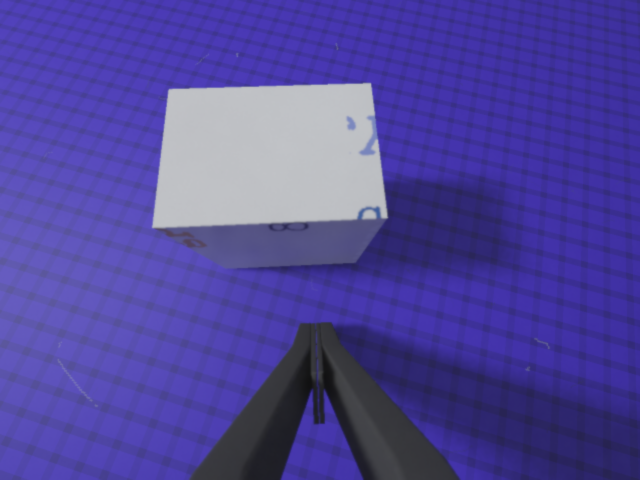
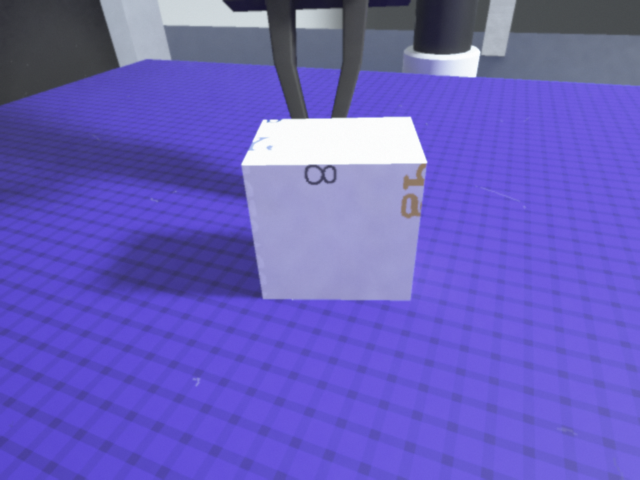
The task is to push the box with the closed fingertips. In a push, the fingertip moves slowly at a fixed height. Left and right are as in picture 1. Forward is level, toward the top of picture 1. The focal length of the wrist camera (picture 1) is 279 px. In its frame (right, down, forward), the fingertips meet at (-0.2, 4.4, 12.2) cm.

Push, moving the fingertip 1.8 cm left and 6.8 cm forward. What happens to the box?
It slides along with almost no turn.

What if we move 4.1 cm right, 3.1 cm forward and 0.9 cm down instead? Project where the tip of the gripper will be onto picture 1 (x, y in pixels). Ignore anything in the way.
(399, 274)
